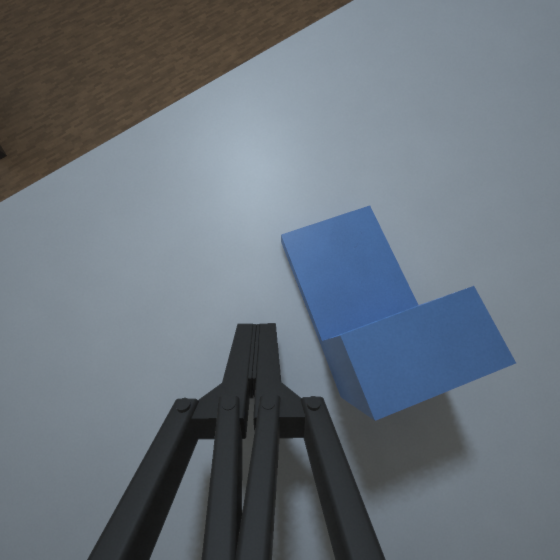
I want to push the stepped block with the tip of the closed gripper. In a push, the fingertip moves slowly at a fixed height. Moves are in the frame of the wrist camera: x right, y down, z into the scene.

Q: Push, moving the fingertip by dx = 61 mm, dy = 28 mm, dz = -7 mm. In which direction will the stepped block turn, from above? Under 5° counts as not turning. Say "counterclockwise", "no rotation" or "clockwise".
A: counterclockwise
